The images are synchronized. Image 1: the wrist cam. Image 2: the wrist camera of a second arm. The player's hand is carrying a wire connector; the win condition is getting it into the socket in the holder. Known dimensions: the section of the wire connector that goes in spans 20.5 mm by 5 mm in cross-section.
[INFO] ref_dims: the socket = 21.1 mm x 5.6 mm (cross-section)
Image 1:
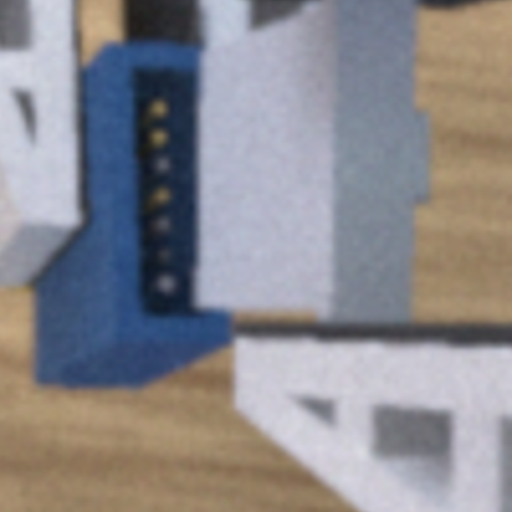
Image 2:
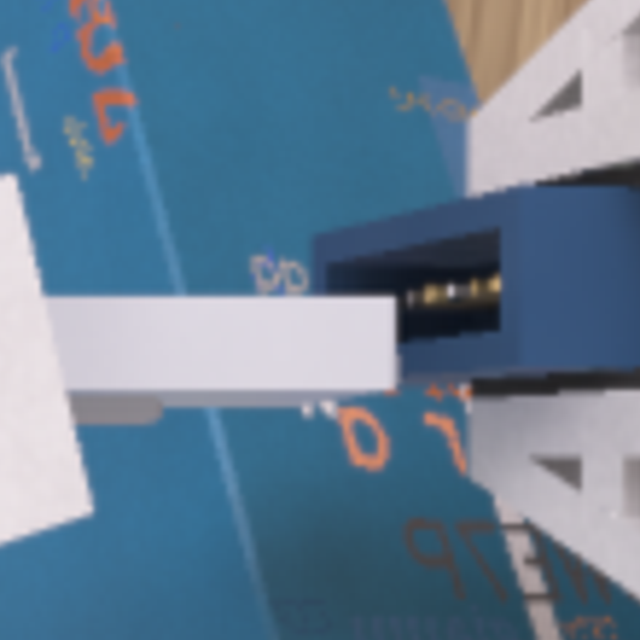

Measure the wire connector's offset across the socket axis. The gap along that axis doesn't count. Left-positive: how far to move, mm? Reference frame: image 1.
3.6 mm

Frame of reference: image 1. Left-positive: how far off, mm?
-3.6 mm

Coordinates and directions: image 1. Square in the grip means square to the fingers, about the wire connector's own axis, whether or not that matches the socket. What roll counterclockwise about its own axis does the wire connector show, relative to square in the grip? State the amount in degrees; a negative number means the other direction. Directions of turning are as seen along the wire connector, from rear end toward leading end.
-1

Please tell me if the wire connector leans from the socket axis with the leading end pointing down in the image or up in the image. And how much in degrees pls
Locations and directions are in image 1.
12° up
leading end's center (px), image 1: (229, 180)
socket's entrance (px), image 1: (169, 190)
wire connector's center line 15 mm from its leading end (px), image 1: (308, 166)
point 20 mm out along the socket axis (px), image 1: (266, 116)
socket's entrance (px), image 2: (406, 294)
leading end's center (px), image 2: (349, 355)
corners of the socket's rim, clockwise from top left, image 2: (326, 263), (500, 226), (500, 331), (326, 351)
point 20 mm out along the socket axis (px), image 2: (81, 288)
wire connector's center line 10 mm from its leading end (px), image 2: (177, 355)
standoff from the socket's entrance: 0.36 cm
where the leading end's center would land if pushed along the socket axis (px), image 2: (406, 356)
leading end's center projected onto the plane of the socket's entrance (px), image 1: (212, 191)

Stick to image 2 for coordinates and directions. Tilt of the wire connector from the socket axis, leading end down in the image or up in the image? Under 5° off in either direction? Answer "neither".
neither

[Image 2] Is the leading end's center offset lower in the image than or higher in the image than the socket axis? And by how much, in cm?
0.36 cm lower

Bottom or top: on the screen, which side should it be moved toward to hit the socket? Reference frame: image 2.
top

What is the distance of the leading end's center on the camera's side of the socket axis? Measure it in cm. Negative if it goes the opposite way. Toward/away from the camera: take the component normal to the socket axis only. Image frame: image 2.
0.03
